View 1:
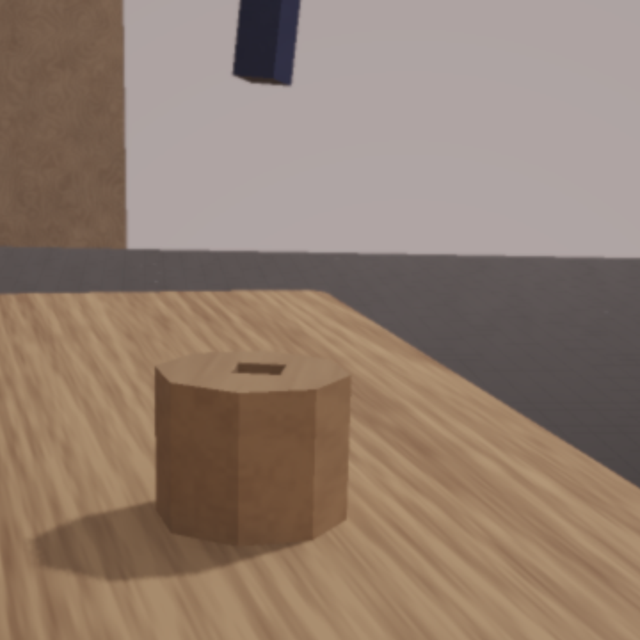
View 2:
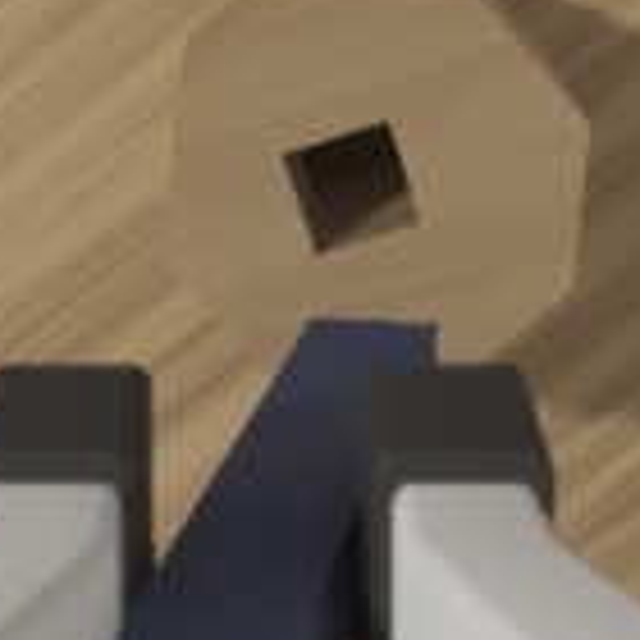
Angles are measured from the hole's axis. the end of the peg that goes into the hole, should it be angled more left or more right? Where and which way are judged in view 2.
left
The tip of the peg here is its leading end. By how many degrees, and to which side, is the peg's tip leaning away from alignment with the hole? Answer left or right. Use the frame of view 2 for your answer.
10.1 degrees, right
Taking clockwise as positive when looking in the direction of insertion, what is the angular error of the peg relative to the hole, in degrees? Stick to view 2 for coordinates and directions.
18.2°
